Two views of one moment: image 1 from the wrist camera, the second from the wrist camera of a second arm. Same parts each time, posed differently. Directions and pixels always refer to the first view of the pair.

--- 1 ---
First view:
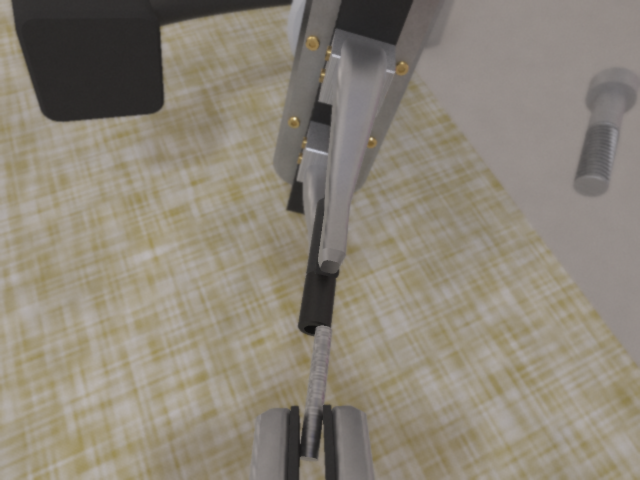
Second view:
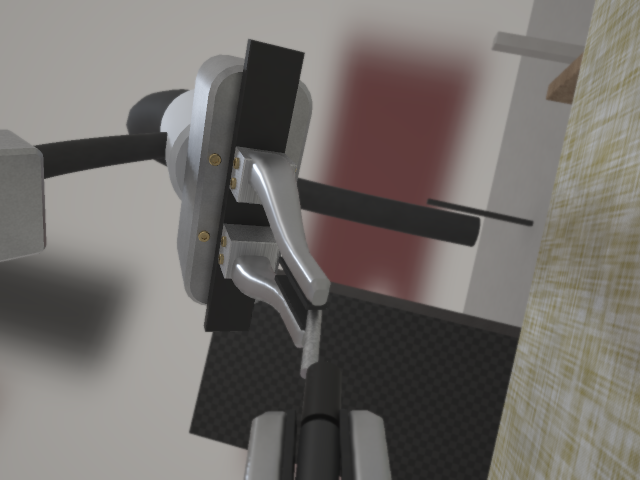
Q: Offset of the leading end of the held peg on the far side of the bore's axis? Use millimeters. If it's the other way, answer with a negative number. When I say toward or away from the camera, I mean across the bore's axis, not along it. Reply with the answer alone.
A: -3.3

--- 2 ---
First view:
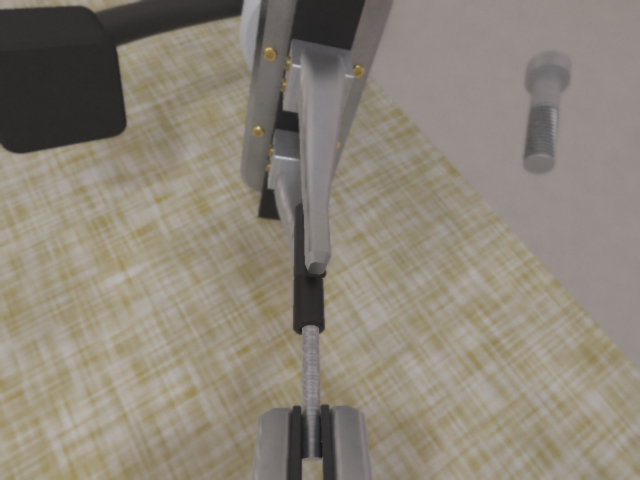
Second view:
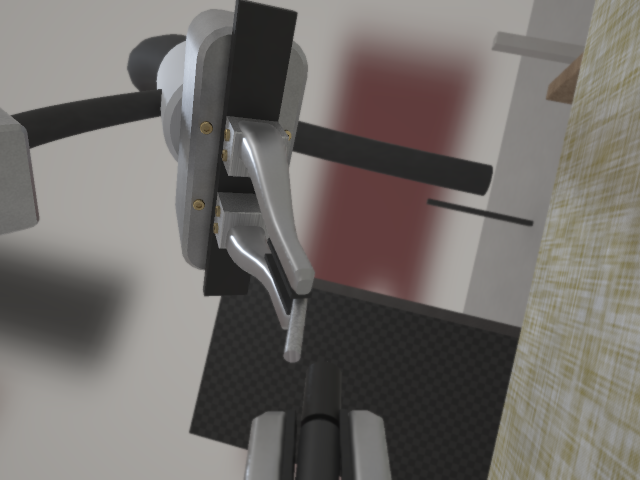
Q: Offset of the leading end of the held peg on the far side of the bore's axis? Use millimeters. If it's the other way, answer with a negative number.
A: -7.9

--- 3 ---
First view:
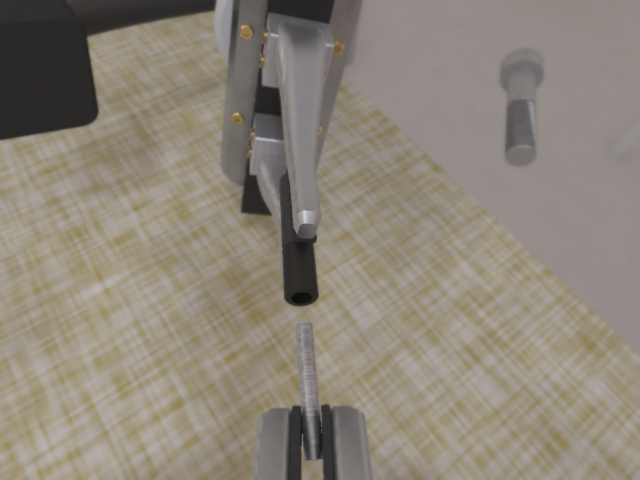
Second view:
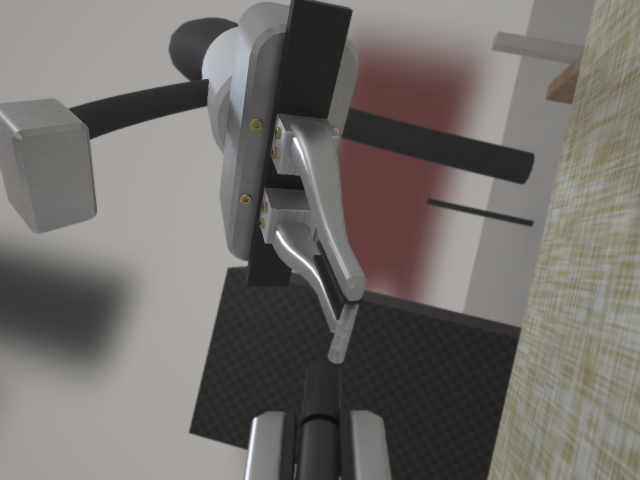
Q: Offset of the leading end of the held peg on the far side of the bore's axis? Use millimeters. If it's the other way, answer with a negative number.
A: +2.7

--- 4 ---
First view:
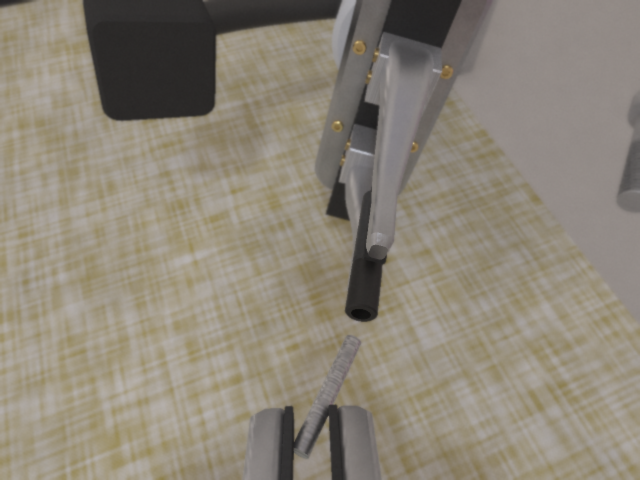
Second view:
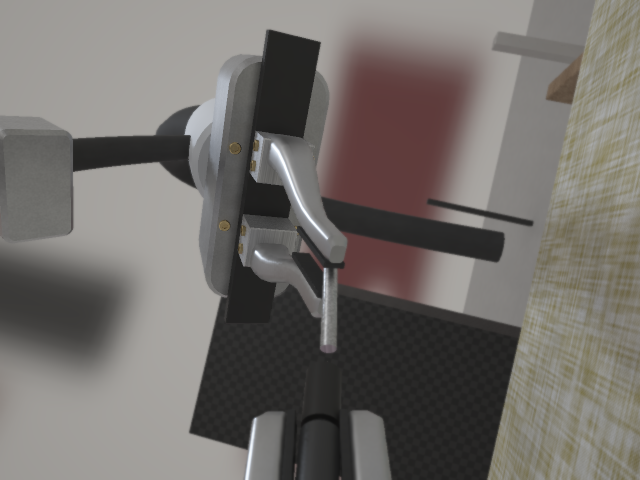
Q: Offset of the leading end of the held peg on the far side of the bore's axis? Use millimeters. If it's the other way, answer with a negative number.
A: +0.6

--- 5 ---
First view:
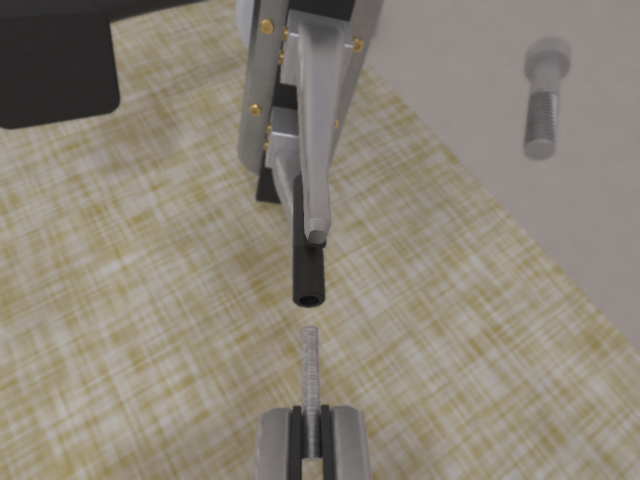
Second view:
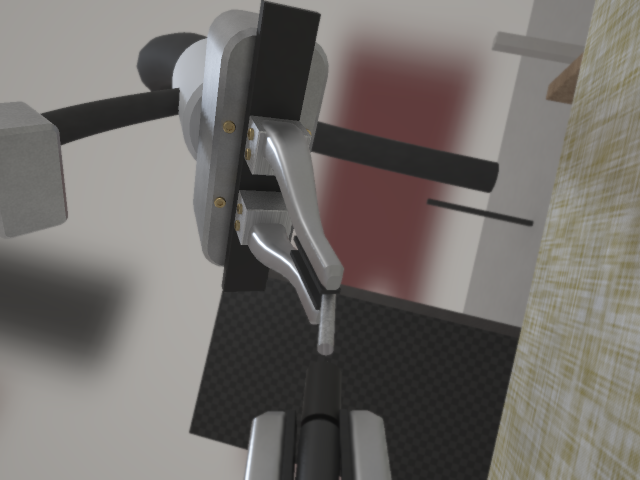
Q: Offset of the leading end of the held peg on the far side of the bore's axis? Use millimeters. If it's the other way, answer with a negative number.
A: 0.0

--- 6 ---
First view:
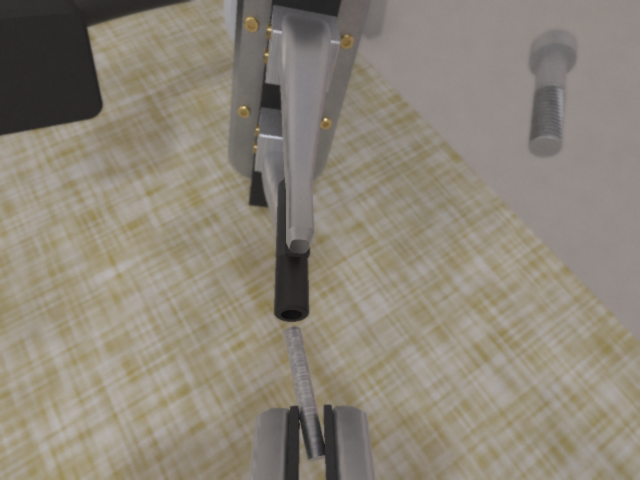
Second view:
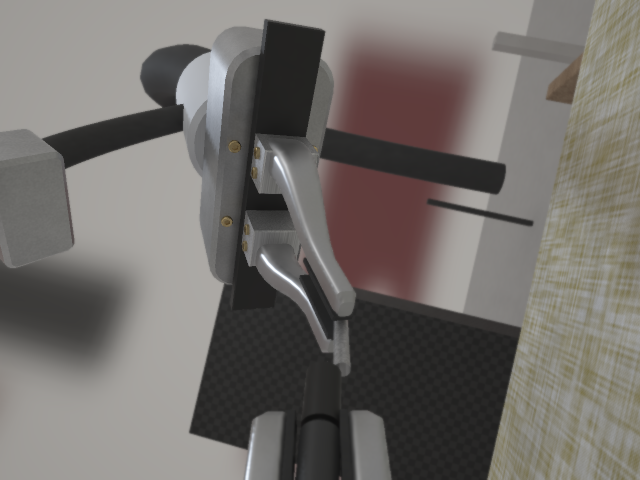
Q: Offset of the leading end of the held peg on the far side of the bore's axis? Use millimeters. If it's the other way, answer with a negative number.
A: +4.3
